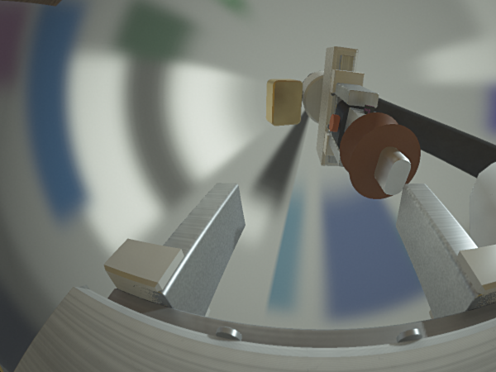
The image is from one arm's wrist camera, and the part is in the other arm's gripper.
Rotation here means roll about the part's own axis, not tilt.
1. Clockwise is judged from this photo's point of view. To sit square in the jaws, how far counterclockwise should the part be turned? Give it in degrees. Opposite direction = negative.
4.3

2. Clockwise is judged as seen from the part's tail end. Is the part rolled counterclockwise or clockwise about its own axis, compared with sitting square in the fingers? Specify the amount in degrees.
Counterclockwise, 4.3°
